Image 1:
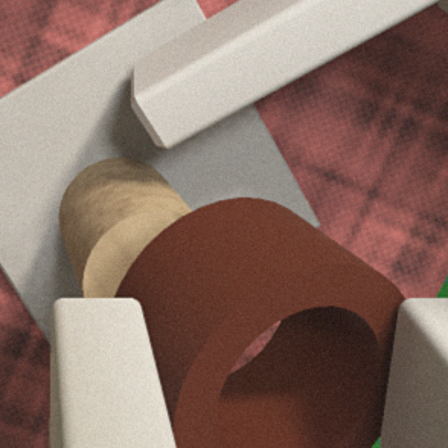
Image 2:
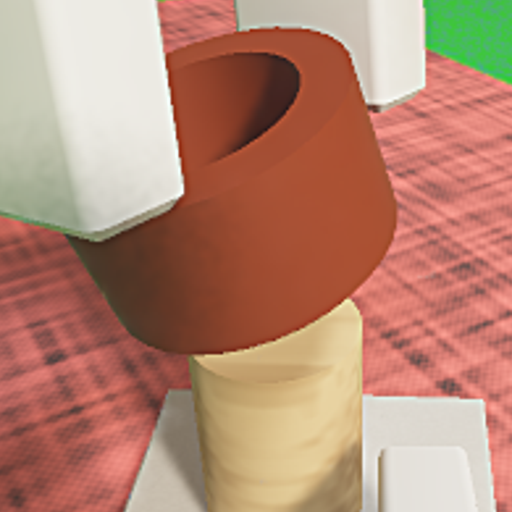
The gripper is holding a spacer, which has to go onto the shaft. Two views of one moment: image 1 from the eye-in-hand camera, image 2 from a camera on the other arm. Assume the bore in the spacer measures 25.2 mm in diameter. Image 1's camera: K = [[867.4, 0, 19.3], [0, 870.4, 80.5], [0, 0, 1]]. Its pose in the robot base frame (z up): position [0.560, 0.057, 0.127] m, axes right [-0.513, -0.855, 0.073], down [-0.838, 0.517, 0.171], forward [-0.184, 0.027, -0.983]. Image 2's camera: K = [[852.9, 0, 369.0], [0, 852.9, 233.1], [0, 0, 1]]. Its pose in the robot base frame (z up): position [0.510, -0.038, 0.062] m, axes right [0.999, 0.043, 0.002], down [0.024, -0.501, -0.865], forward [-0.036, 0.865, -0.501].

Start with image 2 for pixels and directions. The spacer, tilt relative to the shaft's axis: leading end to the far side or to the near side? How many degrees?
far side, 6°

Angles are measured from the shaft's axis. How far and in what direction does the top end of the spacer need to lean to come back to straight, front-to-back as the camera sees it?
6° away from the camera

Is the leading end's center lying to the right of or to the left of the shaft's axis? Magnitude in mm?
left, 1.8 mm

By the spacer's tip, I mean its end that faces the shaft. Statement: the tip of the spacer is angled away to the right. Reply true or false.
true

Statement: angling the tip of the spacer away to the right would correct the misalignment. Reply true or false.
false

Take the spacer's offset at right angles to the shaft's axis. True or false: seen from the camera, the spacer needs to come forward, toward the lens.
False

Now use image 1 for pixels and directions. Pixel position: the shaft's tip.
(155, 281)

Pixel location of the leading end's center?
(217, 310)

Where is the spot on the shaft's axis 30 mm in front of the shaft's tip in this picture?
(205, 370)

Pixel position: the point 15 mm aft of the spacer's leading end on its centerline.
(277, 370)

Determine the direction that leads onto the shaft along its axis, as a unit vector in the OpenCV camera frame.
[-0.07, -0.17, 0.98]

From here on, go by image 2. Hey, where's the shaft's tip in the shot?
(274, 325)

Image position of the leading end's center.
(254, 244)

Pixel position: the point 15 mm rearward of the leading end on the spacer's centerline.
(209, 146)

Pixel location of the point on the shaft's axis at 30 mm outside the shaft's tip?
(261, 127)

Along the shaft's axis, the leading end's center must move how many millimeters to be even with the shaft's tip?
16.9 mm

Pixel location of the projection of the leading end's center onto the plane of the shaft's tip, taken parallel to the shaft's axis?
(262, 351)

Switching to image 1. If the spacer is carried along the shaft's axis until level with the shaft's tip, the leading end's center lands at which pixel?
(187, 267)
